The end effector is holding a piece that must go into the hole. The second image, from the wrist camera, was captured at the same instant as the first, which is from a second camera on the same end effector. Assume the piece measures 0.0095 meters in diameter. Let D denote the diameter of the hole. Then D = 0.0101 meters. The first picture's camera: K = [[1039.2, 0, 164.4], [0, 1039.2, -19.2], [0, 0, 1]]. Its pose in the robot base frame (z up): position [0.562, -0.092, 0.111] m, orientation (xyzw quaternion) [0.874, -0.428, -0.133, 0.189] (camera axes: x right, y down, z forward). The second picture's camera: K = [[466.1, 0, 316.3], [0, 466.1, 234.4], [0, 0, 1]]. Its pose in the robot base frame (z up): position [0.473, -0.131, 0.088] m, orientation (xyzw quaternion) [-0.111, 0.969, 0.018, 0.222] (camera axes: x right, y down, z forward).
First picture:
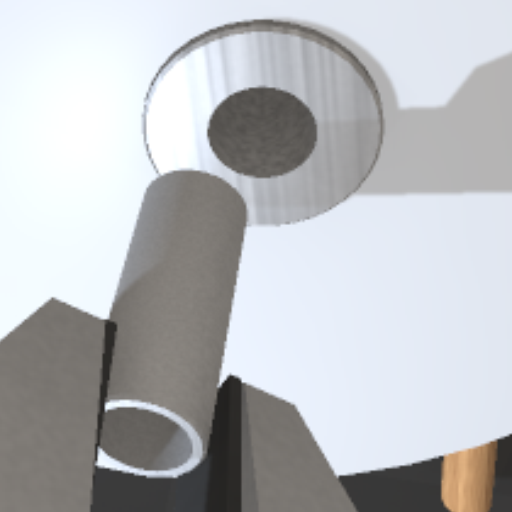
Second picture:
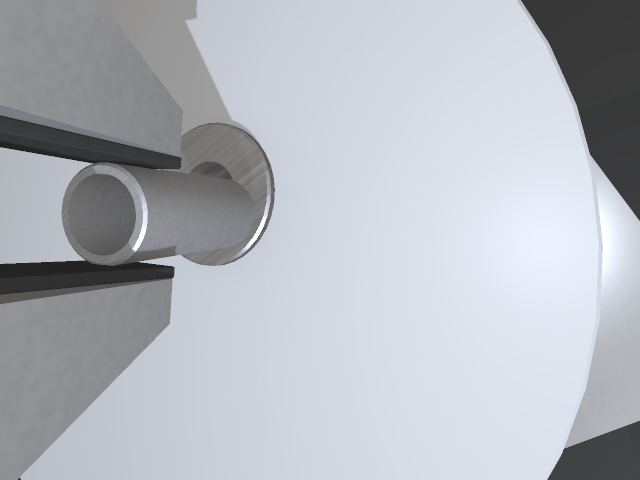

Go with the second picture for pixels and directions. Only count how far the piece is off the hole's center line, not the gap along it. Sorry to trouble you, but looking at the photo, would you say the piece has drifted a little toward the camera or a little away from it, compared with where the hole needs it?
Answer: toward

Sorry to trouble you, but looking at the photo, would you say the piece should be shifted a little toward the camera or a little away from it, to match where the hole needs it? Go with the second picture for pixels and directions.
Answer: away

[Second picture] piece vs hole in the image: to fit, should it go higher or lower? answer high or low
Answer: high

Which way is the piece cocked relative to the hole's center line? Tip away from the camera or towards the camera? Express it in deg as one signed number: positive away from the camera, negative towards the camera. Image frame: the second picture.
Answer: 9

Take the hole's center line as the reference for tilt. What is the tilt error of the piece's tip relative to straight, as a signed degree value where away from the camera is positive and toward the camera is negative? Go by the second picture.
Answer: +9°

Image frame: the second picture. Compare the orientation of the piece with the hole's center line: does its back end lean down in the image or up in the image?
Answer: down

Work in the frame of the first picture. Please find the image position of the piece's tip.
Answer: (195, 209)

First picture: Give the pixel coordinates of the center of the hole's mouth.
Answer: (262, 133)

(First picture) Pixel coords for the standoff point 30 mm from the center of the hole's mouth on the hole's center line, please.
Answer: (268, 394)

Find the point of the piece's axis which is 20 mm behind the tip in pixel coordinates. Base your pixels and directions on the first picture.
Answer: (150, 403)

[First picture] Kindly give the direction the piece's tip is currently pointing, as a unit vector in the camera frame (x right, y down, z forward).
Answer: [0.19, -0.54, 0.82]

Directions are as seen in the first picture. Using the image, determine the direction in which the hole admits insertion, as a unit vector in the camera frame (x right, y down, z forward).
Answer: [0.07, -0.44, 0.89]

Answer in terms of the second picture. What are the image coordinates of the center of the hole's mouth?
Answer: (207, 193)

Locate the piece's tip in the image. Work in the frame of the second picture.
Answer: (222, 213)

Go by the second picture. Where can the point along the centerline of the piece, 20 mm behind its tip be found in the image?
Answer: (123, 214)

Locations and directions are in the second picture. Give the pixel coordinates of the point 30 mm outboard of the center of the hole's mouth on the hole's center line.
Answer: (6, 164)

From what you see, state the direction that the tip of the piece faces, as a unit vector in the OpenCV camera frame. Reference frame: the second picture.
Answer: [0.29, -0.05, 0.96]

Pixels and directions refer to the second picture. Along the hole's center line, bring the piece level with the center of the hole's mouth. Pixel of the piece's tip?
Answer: (244, 215)

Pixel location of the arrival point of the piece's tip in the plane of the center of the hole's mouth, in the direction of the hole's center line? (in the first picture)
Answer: (197, 173)

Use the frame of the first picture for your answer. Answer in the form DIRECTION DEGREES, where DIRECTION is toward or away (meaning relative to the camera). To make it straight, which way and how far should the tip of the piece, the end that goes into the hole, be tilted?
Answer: away 7

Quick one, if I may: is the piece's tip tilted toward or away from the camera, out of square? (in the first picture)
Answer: Toward
